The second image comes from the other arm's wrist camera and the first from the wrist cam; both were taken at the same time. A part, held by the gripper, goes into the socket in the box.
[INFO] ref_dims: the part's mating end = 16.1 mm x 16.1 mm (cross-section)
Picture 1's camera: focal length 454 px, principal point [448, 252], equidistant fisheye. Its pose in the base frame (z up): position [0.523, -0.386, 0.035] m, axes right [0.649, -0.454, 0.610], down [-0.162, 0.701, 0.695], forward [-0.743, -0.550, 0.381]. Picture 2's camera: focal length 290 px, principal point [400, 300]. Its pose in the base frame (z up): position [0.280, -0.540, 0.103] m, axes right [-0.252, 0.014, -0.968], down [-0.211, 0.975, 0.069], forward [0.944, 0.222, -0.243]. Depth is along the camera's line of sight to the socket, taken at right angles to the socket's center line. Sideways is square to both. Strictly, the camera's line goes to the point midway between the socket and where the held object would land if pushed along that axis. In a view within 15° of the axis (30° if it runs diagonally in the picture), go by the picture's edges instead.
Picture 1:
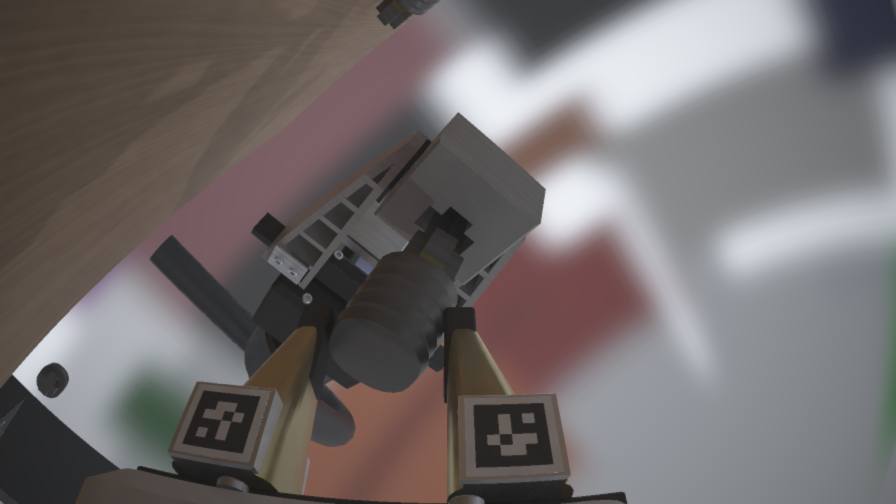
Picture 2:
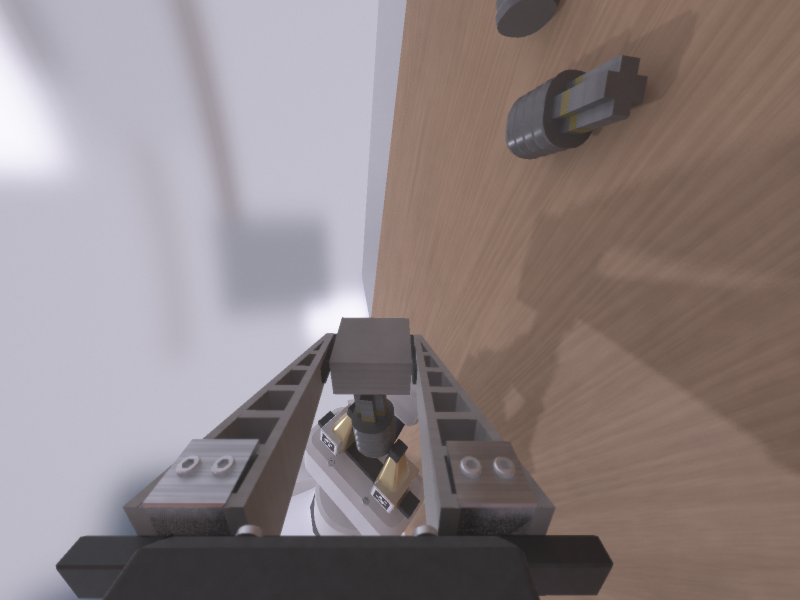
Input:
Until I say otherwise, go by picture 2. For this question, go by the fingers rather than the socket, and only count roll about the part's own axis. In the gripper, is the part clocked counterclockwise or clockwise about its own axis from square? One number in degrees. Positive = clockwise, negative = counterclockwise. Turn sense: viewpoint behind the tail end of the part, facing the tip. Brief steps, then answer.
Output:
Across its tip, its midline runs from [355, 387] to [383, 390]
Square in the fingers, that would run from [359, 382] to [379, 395]
So it's rolled about 28° clockwise
Answer: +28

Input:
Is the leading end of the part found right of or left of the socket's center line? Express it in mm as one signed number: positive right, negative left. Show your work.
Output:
Tip at [369, 388], socket at [371, 377]
Gap along the axis ≈ 6.3 mm
Pushed straight in, it lands at [369, 380]
Its miss has a component of 2.6 px left
Scale that way ≈ 1.9 px/mm
Offset = 2.6 / 1.9 = 1.4 mm
Answer: -1.4

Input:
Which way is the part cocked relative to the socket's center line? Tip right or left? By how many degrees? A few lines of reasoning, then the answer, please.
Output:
Tip at [369, 388]
30 mm back along its center line: [374, 424]
If it were straight, that would be at [370, 424]
The difference has a component of 3.6 px right
At about 1.7 px/mm, that's 3.6 / 1.7 = 2.1 mm
Its tail end leans asin(2.1 / 30) = 4° that way, so its tip points left
Answer: 4° left

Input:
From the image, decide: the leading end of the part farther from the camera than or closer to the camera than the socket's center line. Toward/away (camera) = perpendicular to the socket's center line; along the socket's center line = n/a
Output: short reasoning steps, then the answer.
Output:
Picture 2: tip at [369, 388], socket at [371, 377]
Picture 1: tip at [436, 250], socket at [444, 232]
Let g be the gap along the axis, d the offset away from picture 2's camera, and s the offset to the right in picture 2
s ≈ -1.4 mm
In picture 2 it looks 6.1 mm out along the axis: 0.69 g - 0.72 d = 6.1
In picture 1 it looks 0.3 mm across the axis (right is positive): 0.4 d - 0.92 s = 0.3
Solving: g = 6.3 mm, d = -2.5 mm
Answer: Closer

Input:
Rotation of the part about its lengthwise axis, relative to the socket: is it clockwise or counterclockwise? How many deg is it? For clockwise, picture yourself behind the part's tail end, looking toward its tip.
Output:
11° counterclockwise

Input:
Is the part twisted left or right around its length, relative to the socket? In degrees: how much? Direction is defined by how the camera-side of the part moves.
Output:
11° left
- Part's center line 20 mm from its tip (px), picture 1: [412, 291]
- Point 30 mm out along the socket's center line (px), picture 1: [413, 297]
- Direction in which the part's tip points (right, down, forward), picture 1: [0.30, -0.54, 0.79]
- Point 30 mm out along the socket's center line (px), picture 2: [372, 413]
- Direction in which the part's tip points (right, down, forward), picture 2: [-0.04, -0.85, -0.52]
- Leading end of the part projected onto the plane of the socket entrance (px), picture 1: [442, 239]

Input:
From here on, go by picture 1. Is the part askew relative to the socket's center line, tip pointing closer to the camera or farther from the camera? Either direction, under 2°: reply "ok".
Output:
ok
